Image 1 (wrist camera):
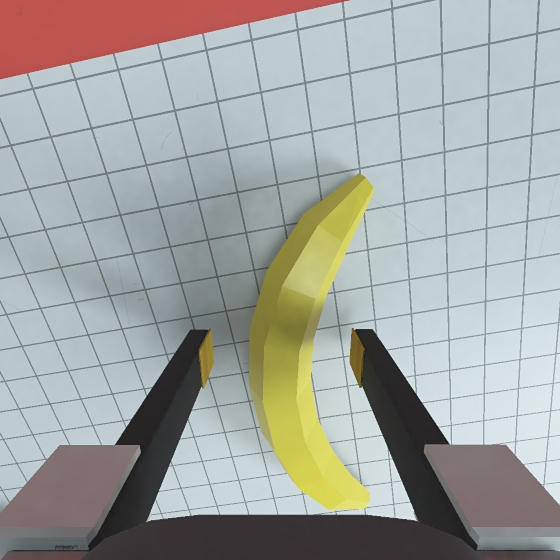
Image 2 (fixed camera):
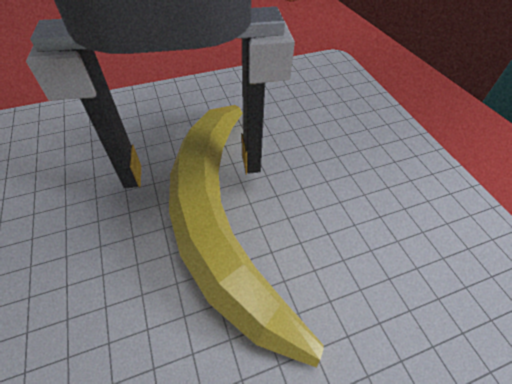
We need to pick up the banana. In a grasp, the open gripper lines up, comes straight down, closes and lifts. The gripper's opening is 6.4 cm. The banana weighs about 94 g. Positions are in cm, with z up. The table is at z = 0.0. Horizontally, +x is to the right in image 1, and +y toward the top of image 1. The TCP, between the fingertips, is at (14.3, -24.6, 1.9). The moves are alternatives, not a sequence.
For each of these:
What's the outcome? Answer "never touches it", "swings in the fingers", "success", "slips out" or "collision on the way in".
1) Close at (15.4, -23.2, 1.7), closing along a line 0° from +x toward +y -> slips out
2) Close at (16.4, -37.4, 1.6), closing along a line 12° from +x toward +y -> never touches it
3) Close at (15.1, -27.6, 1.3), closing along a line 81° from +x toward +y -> collision on the way in
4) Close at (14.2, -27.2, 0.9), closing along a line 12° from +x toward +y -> success
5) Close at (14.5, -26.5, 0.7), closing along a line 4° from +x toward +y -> success
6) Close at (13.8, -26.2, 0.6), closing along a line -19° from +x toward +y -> success
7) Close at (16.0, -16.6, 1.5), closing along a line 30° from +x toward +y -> never touches it
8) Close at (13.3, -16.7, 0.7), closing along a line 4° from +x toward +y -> collision on the way in
